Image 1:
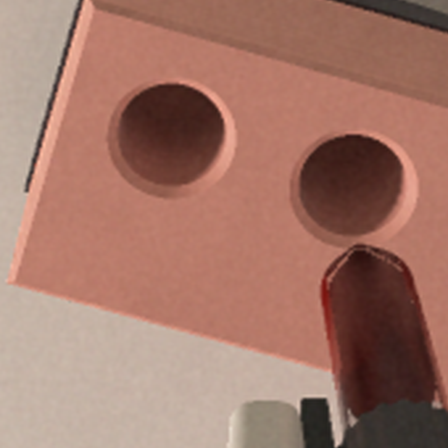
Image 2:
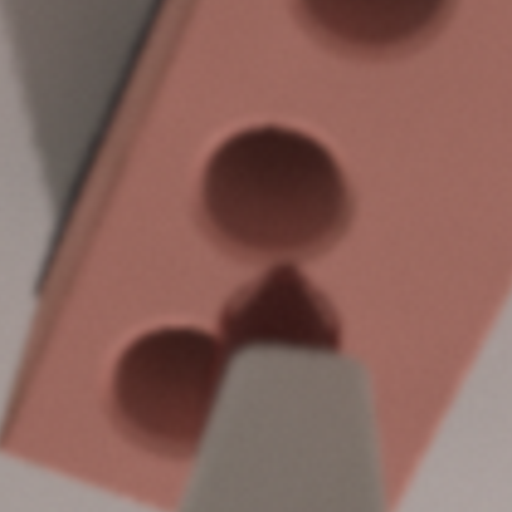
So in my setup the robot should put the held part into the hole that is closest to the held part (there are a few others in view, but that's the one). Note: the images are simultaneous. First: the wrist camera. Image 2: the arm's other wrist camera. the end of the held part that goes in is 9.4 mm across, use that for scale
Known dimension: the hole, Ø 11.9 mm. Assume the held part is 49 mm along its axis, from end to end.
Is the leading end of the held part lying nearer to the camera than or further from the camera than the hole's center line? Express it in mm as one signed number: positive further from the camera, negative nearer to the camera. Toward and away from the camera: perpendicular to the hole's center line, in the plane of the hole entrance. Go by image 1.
+1.9
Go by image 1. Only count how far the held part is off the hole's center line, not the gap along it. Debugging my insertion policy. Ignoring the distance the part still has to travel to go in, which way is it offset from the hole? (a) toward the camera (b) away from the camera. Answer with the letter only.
b
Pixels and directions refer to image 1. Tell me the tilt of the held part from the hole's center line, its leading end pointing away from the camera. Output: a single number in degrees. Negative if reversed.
0
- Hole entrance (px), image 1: (353, 189)
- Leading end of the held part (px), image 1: (359, 254)
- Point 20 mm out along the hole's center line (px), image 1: (372, 270)
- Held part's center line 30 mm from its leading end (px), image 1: (393, 406)
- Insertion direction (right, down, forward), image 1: [0.02, -0.21, 0.98]
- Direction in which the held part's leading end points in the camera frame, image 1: [0.02, -0.21, 0.98]
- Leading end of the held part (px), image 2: (287, 275)
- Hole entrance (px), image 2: (272, 195)
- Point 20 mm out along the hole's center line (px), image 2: (252, 321)
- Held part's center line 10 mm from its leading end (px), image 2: (278, 342)
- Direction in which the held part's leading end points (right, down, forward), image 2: [-0.02, -0.46, 0.89]
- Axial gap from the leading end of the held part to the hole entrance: 11.9 mm
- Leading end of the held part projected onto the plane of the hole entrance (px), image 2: (296, 202)
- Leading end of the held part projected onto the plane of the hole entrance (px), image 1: (349, 207)
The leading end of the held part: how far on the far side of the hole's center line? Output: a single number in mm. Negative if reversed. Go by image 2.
+0.4
